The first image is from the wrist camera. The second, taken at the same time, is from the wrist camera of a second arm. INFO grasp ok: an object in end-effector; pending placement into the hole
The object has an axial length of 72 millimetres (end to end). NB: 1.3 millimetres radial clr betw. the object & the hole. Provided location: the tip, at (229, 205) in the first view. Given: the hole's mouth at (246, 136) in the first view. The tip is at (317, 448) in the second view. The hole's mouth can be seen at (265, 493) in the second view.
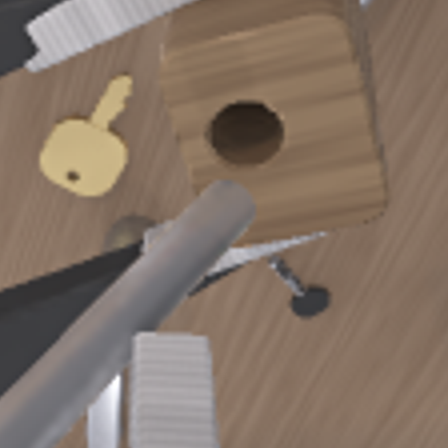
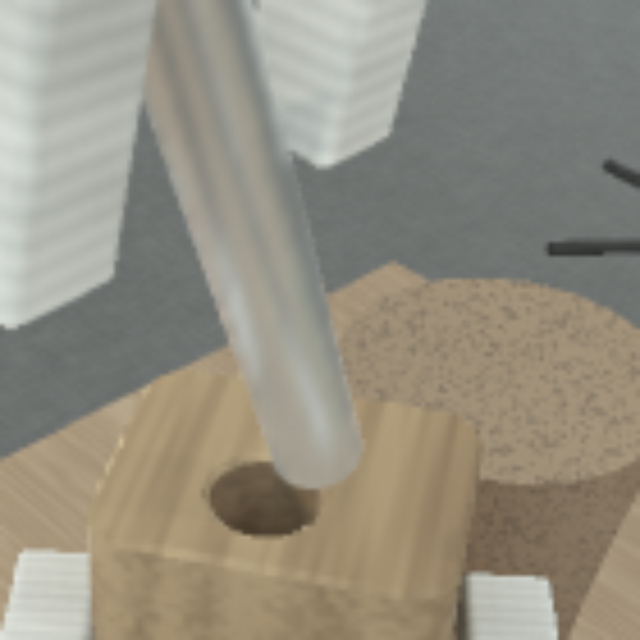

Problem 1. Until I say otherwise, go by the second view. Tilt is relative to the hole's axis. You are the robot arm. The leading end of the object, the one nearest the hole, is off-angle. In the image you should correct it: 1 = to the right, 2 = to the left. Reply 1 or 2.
2

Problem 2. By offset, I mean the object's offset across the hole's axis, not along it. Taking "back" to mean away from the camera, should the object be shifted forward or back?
back

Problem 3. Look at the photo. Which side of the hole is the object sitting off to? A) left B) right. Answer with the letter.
B

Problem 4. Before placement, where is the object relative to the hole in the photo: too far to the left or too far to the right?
It's too far to the right.

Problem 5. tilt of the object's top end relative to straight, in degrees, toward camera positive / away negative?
+20°

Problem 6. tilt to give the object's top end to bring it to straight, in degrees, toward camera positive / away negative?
-20°
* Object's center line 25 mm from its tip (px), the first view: (149, 292)
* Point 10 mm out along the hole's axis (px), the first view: (245, 171)
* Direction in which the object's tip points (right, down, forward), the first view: [0.53, -0.47, 0.71]
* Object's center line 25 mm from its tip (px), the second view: (264, 275)
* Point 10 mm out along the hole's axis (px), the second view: (269, 411)
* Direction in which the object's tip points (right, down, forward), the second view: [0.21, 0.51, 0.84]
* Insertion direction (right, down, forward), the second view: [-0.02, 0.76, 0.64]
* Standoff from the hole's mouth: 9.6 mm
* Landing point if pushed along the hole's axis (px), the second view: (311, 528)
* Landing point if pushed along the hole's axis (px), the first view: (231, 171)
